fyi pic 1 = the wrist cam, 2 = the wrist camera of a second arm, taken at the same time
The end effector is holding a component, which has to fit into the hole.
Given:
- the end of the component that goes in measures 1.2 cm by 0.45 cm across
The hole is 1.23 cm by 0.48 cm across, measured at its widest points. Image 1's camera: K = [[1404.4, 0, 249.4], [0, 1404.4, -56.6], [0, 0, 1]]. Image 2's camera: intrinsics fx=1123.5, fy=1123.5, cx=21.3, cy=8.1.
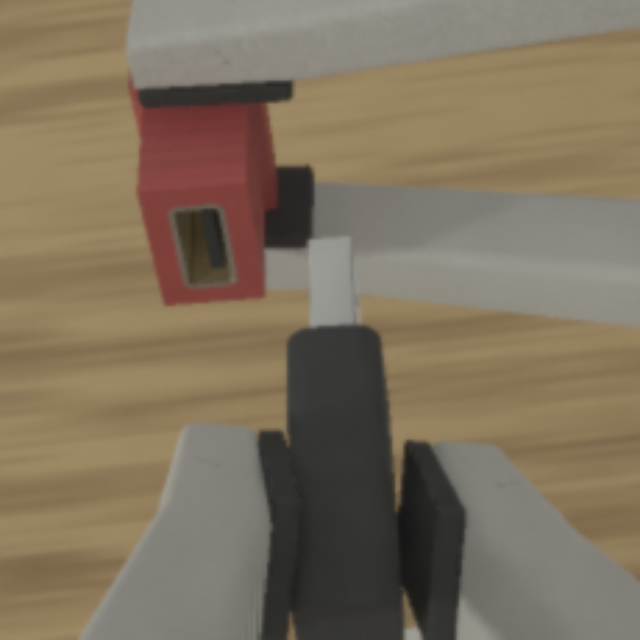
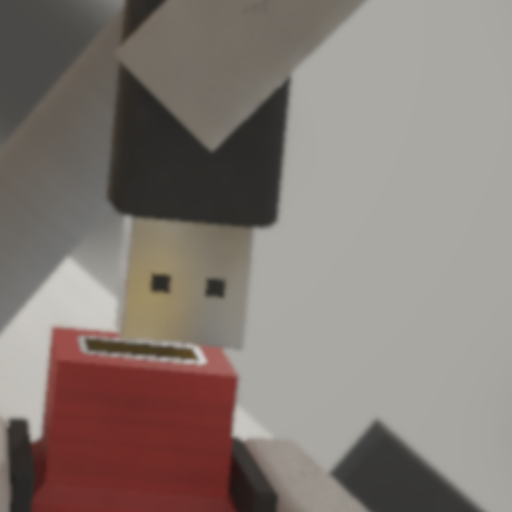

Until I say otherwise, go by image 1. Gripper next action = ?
Move the component 14.0 mm left and 2.4 mm away from the camera. Then guide it straight in.
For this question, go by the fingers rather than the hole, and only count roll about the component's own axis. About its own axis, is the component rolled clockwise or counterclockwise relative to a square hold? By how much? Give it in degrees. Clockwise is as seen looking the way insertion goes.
counterclockwise, 14°
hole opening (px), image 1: [203, 247]
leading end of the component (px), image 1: [334, 273]
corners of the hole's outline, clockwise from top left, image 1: [173, 211], [218, 207], [232, 281], [189, 284]
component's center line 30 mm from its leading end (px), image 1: [346, 547]
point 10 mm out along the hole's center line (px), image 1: [201, 322]
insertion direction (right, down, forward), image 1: [-0.01, -0.61, 0.79]
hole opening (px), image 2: [141, 349]
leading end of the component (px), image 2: [178, 338]
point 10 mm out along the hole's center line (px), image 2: [150, 259]
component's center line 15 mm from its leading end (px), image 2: [192, 184]
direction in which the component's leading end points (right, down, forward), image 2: [-0.09, 1.00, 0.00]
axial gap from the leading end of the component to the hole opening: 5.9 mm
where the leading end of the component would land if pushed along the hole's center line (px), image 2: [171, 398]
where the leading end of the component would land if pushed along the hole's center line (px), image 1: [331, 229]
